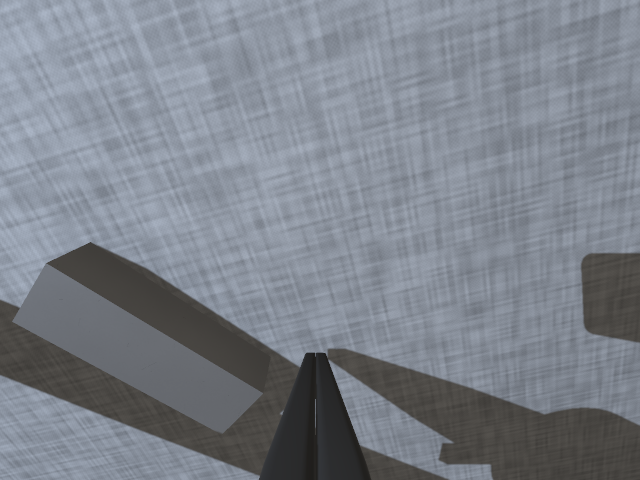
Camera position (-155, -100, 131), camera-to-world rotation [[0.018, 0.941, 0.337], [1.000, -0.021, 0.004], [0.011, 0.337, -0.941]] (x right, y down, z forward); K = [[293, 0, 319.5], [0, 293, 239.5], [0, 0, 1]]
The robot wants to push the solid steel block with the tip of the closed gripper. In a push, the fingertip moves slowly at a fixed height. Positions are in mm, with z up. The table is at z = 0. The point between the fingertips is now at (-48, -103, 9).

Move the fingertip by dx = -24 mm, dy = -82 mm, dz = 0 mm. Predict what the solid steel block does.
It slides along with almost no turn.

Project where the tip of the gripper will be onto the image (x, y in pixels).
(145, 320)

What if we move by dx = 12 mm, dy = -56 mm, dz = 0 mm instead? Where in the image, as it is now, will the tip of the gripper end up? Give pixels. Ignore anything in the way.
(209, 377)
